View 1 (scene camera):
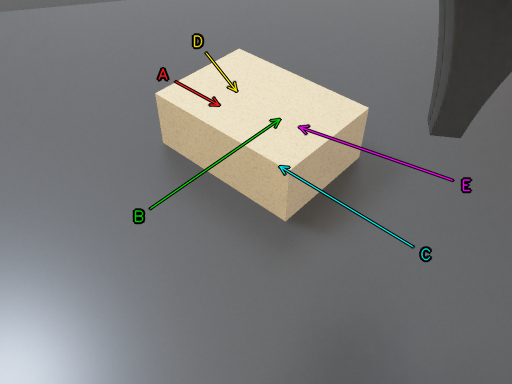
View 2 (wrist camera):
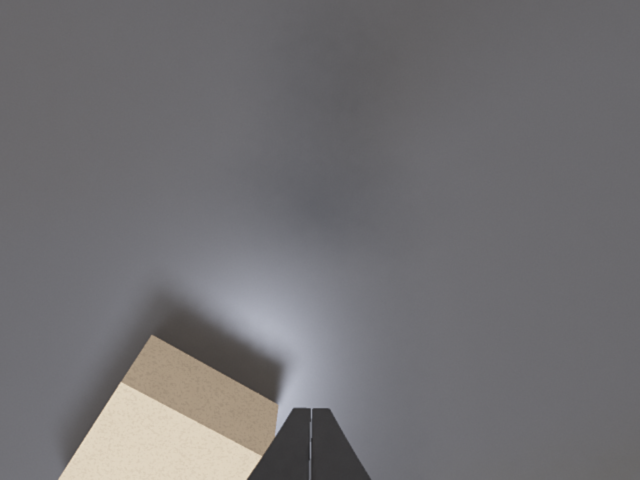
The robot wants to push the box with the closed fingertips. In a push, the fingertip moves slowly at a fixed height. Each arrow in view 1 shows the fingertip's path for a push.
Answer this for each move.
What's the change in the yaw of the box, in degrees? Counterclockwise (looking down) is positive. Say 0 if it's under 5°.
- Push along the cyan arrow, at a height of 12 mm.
-8
